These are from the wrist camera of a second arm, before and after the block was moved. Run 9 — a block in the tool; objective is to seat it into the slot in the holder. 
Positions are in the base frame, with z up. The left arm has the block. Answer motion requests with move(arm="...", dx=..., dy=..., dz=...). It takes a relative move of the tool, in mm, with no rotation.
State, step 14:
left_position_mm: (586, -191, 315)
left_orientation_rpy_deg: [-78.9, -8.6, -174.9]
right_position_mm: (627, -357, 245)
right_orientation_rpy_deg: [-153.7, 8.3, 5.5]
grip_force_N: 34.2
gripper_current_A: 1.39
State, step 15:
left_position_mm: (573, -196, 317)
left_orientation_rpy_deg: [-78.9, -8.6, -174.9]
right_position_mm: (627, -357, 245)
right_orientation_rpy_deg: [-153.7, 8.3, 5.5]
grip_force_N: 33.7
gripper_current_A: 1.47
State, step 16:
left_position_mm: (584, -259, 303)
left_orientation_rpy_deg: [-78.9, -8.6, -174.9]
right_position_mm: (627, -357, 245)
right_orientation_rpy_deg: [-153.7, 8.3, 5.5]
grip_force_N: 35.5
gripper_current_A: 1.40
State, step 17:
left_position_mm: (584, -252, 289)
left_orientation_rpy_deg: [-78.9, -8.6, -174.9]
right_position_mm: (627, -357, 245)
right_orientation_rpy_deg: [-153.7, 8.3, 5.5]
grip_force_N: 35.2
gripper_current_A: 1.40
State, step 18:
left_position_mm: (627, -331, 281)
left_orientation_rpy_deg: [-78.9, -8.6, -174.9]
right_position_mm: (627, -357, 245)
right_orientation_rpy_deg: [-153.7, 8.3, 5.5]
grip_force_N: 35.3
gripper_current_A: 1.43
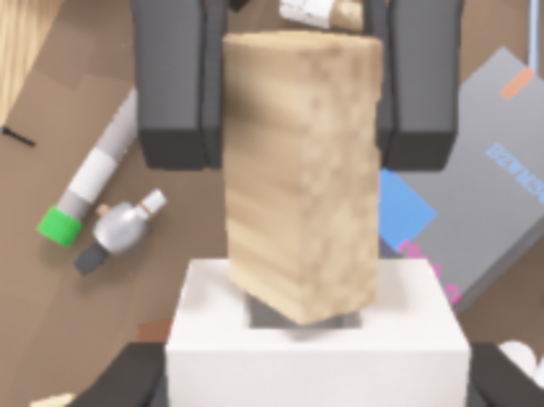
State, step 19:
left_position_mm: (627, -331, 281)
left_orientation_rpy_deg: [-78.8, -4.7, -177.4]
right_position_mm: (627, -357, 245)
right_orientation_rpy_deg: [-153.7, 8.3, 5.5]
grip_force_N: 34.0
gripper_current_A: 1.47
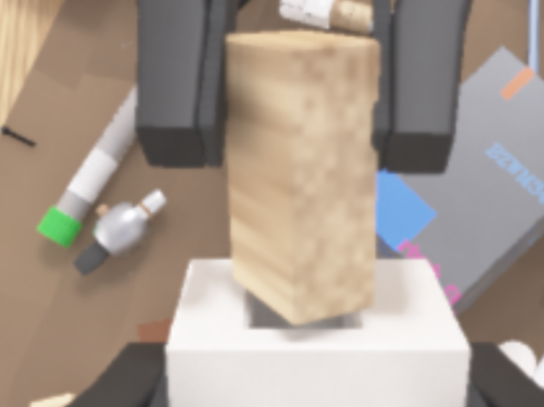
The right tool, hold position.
move(arm="right", dx=0, dy=0, dz=0)
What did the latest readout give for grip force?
34.0 N
